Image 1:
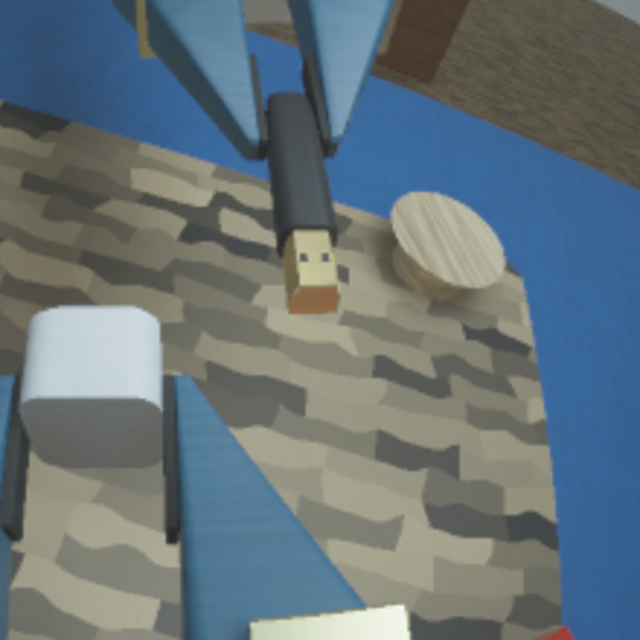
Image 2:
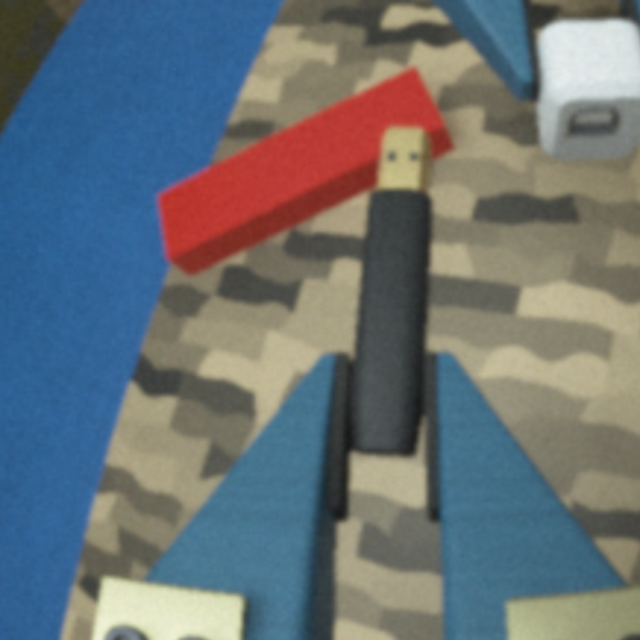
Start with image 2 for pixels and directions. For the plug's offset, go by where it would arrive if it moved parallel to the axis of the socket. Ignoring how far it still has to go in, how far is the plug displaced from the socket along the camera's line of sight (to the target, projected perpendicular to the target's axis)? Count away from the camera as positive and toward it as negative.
-5 mm

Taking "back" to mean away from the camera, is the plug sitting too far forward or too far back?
too far forward

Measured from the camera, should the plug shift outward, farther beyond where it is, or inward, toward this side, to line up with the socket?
Outward

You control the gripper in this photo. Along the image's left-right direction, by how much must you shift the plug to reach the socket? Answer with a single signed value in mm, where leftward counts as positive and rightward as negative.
-33 mm

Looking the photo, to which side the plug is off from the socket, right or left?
Left

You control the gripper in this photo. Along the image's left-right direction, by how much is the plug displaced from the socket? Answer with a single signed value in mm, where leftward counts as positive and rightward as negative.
+33 mm

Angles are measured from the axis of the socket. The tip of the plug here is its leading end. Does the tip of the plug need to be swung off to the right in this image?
No.
